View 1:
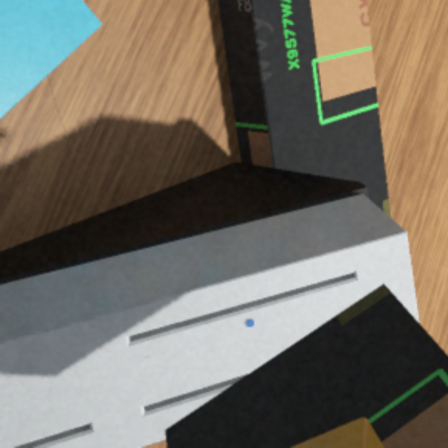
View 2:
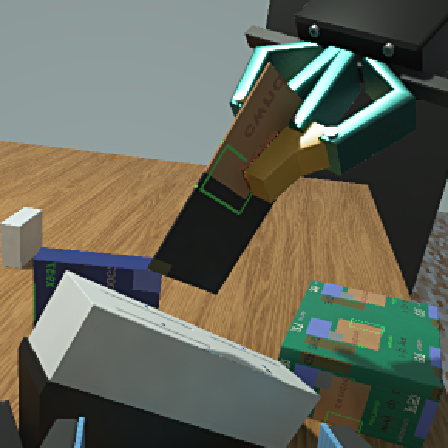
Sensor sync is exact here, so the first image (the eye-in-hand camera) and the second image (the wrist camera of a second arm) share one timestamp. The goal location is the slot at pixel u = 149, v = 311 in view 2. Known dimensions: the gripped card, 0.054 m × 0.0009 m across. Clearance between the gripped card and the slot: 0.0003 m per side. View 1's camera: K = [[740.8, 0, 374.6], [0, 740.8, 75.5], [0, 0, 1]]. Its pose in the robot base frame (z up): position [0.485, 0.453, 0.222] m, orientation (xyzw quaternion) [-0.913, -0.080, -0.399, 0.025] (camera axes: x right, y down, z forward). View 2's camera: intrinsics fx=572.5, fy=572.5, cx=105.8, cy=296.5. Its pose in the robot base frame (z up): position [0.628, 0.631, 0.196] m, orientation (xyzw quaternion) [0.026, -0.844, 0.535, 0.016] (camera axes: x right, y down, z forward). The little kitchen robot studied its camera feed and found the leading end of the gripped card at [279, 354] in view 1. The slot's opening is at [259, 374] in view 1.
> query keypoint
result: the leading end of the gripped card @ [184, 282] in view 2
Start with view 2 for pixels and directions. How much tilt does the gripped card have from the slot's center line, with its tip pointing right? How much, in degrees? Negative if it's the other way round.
0
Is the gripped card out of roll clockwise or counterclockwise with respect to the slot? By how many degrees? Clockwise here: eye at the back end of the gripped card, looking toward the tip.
19 degrees counterclockwise
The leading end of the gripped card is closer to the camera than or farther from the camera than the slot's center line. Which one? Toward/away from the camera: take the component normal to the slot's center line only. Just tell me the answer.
Closer
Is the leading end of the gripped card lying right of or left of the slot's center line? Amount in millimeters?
6.6 mm right
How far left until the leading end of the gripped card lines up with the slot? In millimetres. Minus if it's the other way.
6.6
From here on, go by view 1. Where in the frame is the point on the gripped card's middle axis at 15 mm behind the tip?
[295, 391]
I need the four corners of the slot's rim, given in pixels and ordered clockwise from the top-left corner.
[147, 406], [361, 339], [361, 344], [148, 412]
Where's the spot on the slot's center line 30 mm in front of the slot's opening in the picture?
[286, 447]
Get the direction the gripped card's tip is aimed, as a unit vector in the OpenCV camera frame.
[-0.33, -0.12, 0.94]
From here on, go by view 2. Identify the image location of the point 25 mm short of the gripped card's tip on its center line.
[215, 231]
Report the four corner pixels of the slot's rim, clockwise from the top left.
[103, 290], [190, 328], [192, 329], [104, 292]
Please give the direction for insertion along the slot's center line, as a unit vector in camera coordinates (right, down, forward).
[-0.49, 0.85, 0.21]
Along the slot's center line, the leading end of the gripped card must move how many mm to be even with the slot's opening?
20.9 mm
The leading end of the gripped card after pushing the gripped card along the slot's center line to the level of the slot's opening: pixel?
[159, 324]
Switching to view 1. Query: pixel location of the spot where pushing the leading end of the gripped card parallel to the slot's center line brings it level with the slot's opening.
[261, 313]
